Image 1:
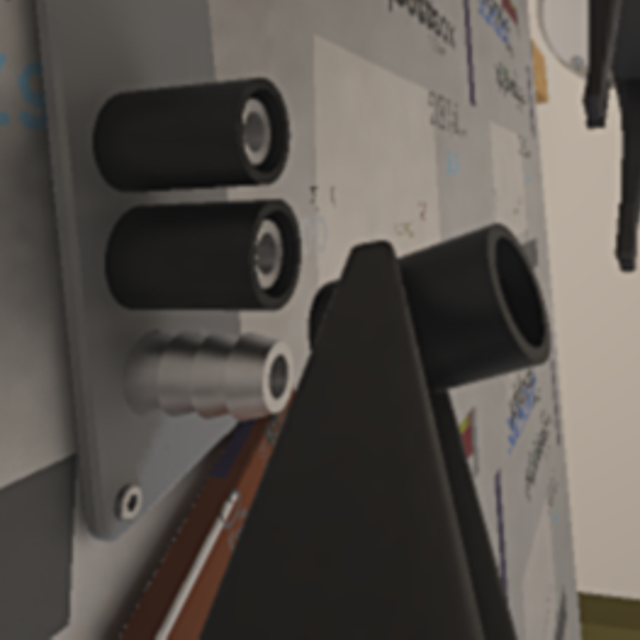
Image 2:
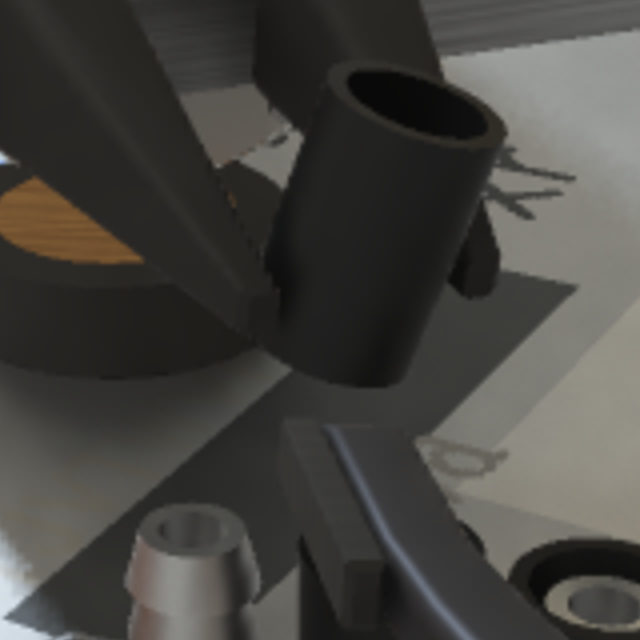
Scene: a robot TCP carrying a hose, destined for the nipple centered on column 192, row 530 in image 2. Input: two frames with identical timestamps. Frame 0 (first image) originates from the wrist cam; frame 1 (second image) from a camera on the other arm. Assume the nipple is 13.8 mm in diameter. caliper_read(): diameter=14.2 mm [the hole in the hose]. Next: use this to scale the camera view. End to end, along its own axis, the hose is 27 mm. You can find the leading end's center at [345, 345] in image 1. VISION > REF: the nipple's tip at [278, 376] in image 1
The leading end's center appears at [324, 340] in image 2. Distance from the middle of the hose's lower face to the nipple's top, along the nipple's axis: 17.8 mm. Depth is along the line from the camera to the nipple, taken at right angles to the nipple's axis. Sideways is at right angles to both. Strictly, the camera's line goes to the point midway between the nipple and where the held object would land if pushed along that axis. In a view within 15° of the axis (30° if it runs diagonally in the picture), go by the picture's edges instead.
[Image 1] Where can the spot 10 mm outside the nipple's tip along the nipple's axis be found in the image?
[334, 378]
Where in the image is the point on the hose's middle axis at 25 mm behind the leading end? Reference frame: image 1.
[503, 295]
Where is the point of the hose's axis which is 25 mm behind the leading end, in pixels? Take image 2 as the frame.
[408, 125]
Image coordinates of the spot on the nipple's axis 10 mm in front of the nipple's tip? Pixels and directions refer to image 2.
[191, 444]
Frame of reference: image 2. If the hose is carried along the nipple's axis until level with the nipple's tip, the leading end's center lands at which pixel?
[323, 491]
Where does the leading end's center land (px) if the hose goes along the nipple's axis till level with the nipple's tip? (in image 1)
[235, 342]
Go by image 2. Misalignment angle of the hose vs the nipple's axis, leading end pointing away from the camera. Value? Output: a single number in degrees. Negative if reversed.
+1
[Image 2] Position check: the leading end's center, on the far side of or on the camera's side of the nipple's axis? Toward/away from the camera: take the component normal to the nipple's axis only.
Far side
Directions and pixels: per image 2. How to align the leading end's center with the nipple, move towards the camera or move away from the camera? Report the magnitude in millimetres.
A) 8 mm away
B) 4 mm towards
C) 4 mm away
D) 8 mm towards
D
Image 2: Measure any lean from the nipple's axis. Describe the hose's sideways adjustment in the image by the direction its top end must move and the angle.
Left, 18°
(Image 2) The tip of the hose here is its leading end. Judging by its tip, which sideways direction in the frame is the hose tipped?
Left
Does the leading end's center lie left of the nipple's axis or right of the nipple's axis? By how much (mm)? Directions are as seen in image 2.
Right, 13 mm
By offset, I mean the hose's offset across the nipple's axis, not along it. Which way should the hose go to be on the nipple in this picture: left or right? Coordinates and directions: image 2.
left
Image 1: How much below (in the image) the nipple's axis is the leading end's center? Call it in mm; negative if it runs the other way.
-5
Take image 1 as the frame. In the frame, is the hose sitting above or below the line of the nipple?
Above
